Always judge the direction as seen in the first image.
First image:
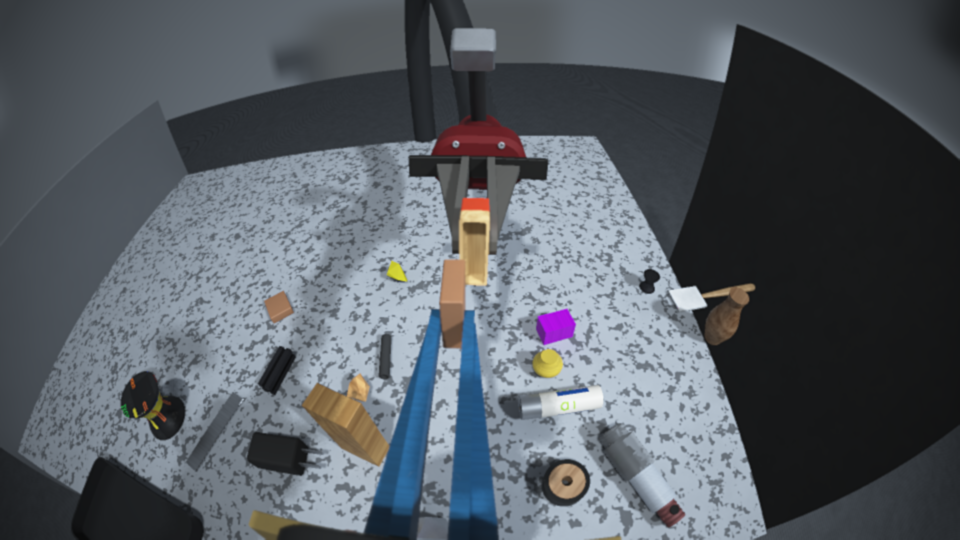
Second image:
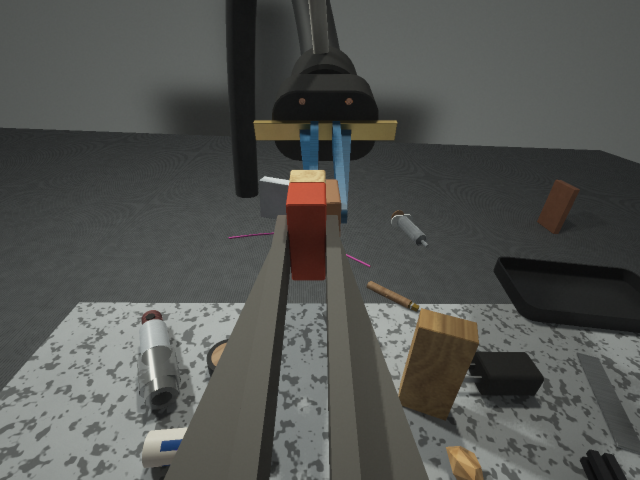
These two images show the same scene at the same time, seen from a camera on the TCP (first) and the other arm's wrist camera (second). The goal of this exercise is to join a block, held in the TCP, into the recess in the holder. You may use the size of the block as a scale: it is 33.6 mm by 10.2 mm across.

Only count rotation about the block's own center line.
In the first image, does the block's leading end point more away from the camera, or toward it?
Away
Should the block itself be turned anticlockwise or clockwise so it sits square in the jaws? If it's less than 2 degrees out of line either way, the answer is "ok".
ok
